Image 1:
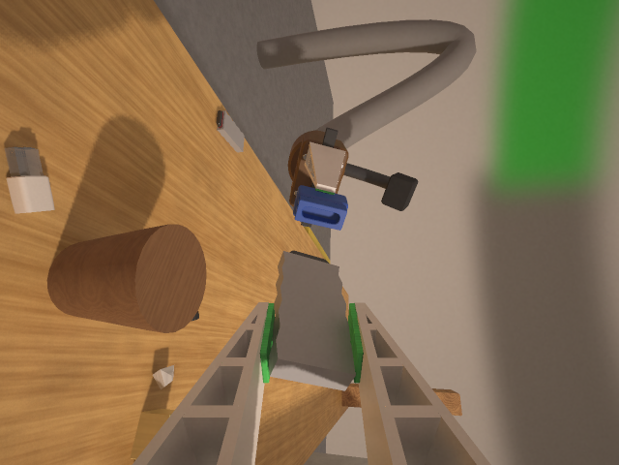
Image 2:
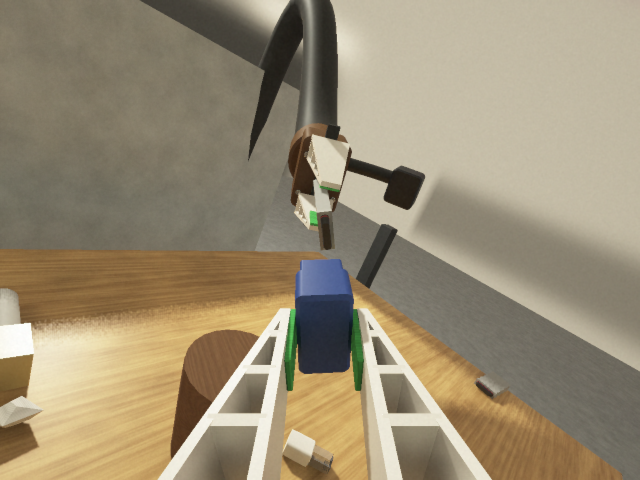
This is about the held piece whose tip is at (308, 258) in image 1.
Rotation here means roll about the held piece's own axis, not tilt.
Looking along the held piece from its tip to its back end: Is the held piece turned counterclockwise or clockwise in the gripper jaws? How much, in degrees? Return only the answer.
counterclockwise, 20°
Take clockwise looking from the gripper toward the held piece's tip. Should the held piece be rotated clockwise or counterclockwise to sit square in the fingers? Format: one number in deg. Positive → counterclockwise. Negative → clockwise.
+20
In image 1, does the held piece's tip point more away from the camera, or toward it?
away
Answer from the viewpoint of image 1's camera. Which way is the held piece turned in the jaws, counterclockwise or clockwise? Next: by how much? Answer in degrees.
clockwise, 20°
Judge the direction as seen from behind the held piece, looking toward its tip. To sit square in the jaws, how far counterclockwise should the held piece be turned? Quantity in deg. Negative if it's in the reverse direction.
+20
